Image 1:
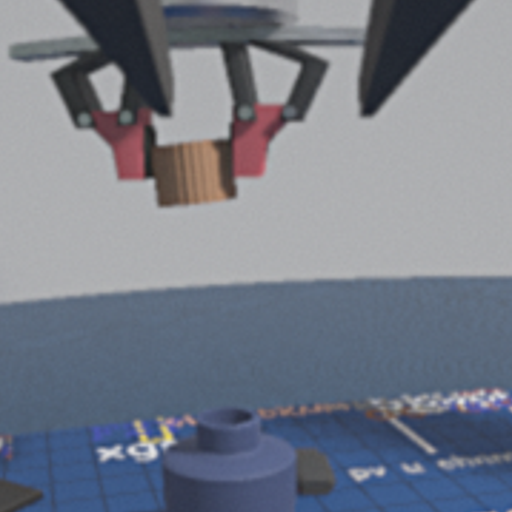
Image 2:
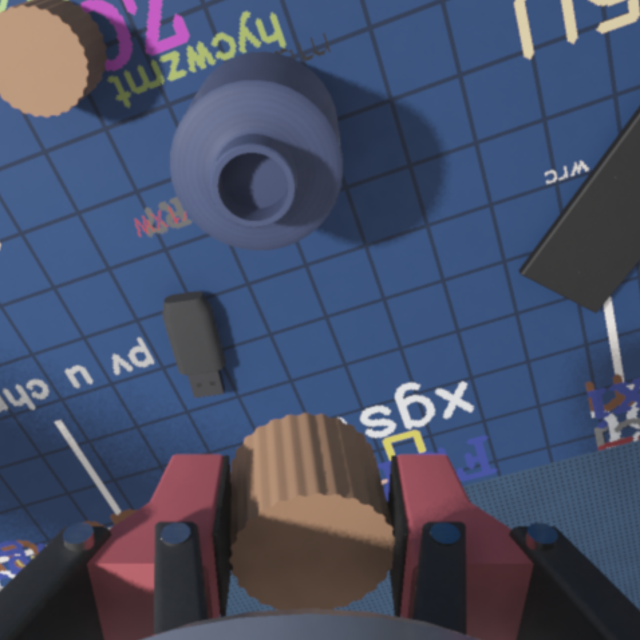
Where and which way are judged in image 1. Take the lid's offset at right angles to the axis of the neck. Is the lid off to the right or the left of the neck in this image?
The left

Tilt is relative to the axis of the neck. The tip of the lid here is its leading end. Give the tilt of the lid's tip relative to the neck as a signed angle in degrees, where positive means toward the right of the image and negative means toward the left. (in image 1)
+5°

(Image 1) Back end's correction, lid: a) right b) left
a

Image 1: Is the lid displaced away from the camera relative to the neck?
Yes
